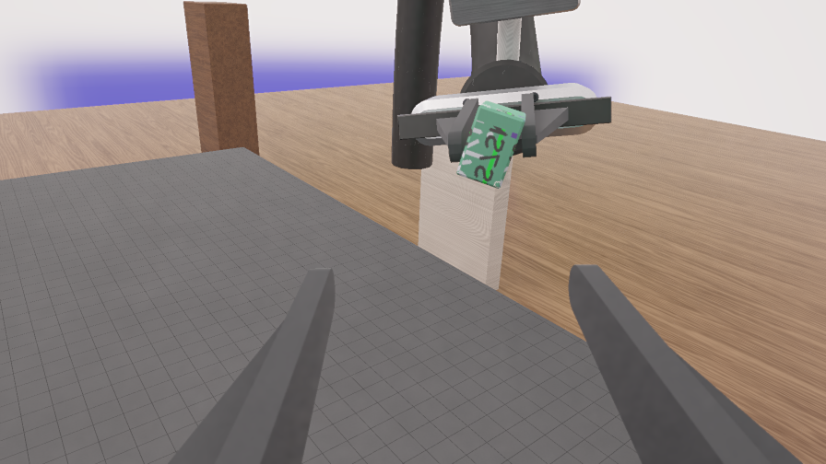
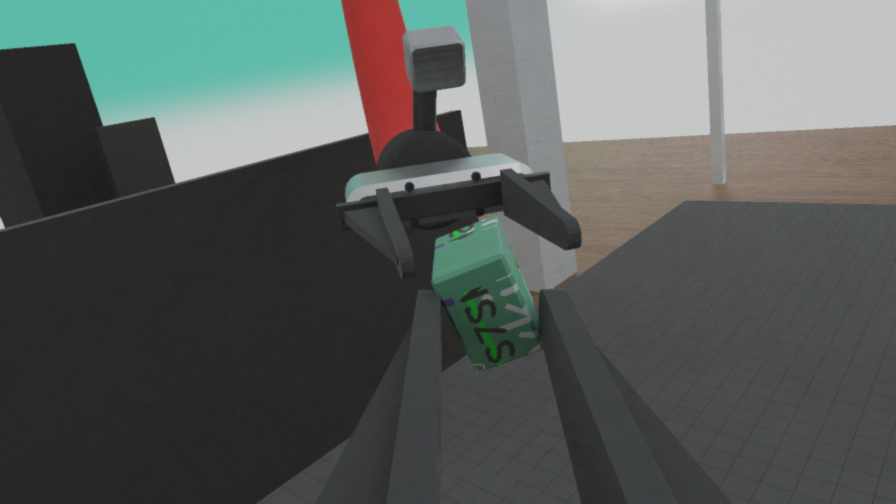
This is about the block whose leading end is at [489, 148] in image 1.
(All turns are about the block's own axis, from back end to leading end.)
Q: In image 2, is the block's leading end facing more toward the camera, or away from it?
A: Away
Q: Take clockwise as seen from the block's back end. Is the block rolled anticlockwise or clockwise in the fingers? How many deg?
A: 23 degrees anticlockwise
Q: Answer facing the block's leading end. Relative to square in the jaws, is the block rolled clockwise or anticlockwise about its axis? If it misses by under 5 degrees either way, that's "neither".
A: Clockwise
